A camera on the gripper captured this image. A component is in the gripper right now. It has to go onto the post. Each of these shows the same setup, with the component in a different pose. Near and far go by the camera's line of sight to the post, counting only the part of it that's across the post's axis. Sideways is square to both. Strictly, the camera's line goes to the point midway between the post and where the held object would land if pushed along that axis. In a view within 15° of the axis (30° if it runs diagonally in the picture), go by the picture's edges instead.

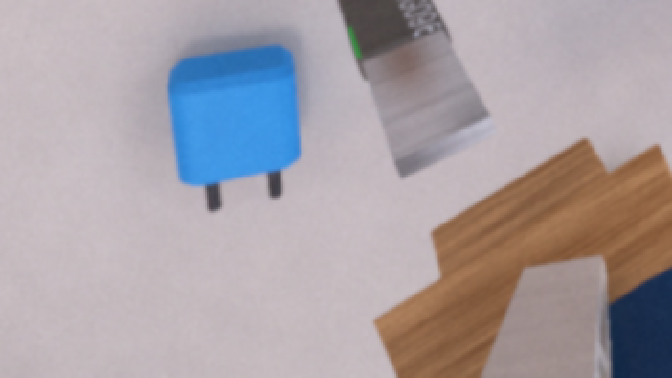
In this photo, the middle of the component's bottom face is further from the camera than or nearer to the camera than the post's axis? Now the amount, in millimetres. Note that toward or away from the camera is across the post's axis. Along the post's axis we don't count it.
Nearer, 1 mm
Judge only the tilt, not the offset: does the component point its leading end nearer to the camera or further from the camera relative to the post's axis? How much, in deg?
Further, 3°
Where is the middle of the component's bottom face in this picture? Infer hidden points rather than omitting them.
(526, 211)
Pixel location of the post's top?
(446, 147)
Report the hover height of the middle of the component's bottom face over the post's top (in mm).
28 mm

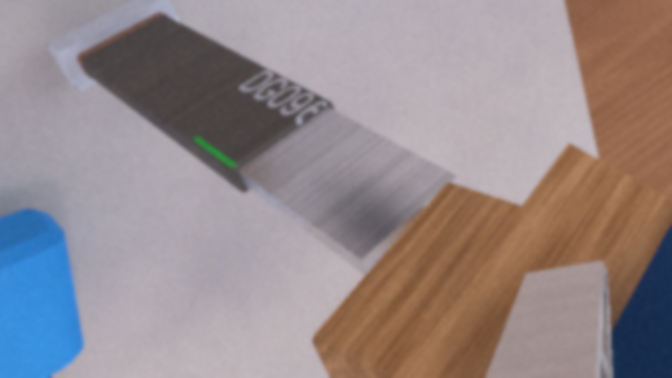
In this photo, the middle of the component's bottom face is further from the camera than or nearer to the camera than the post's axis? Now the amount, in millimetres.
Nearer, 5 mm
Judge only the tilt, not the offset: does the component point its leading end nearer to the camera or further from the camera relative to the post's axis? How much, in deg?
Nearer, 8°
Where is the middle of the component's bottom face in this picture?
(397, 282)
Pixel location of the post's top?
(415, 225)
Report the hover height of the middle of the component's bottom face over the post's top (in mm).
9 mm

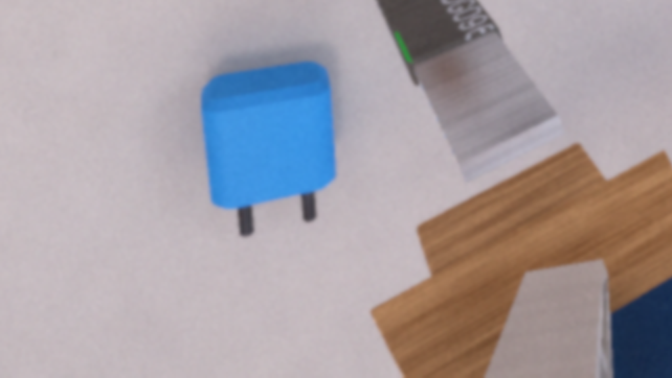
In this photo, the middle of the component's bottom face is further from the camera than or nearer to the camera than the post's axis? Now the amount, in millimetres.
0 mm
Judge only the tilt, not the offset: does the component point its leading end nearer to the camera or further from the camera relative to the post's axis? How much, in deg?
Nearer, 2°
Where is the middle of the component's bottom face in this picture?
(511, 212)
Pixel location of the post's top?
(512, 148)
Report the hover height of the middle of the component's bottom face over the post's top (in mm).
15 mm
